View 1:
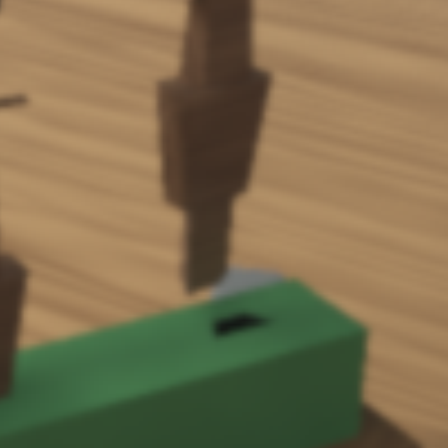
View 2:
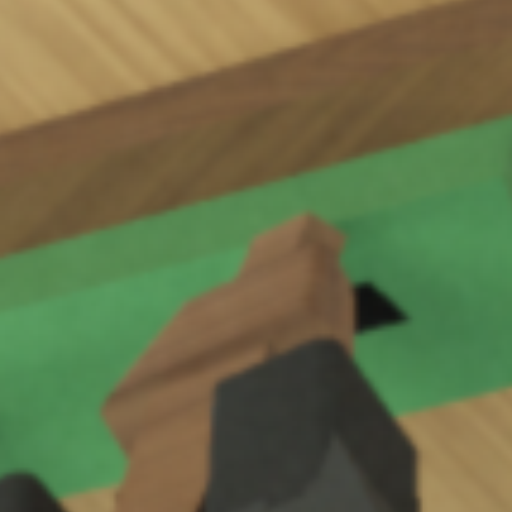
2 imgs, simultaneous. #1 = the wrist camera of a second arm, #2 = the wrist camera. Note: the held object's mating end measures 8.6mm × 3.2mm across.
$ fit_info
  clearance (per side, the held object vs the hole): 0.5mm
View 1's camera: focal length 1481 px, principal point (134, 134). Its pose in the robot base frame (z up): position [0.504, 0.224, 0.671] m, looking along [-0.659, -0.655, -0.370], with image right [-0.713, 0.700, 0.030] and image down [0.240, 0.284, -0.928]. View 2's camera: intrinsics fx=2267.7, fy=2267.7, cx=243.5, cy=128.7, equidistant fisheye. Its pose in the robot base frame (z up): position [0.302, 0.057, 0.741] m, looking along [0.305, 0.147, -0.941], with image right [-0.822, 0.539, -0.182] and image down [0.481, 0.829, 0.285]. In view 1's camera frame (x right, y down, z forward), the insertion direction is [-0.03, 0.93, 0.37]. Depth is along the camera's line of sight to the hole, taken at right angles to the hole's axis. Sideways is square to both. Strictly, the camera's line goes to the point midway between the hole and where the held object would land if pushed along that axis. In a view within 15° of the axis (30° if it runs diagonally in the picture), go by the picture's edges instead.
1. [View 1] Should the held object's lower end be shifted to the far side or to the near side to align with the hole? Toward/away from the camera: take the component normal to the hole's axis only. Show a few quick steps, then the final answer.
View 1: tip at (198, 286), hole at (236, 323)
View 2: tip at (294, 234), hole at (345, 312)
Let g be the gap along the axis, d the offset away from view 1's camera, and s the offset to the right in view 1
s ≈ -5.9 mm
In view 1 it looks 4.9 mm out along the axis: 0.88 g + 0.48 d + 0.01 s = 4.9
In view 2 it looks -4.5 mm out along the axis: 0.39 g - 0.92 d - 0.05 s = -4.5
Solving: g = 2.3 mm, d = 6.2 mm
Final answer: near side
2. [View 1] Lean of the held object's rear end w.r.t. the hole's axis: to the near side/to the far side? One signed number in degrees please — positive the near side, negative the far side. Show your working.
If it were straight, the held object would be seen about 62° from end-on
It's seen about 62° from end-on
Its rear end leans 62 - 62 = 0°
Final answer: 0
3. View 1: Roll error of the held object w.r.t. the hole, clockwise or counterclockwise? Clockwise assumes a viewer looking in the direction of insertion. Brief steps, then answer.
Across its tip, its midline runs from (183, 292) to (213, 281)
Matched to the hole, that would run from (181, 291) to (216, 282)
So it's rolled about 10° counterclockwise
Final answer: counterclockwise
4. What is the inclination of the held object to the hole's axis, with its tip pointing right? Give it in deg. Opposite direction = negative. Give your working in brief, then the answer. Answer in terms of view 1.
Tip at (198, 286)
30 mm back along its center line: (213, 97)
If it were straight, that would be at (208, 96)
The difference has a component of 5.1 px right
At about 7.13 px/mm, that's 5.1 / 7.13 = 0.7 mm
Its rear end leans asin(0.7 / 30) = 1° that way, so its tip points left
Final answer: -1
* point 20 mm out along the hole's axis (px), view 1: (244, 197)
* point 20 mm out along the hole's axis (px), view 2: (307, 408)
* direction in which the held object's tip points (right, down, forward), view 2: [0.16, -0.30, 0.94]
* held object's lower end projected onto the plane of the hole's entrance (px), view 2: (298, 224)
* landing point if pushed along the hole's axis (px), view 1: (197, 300)
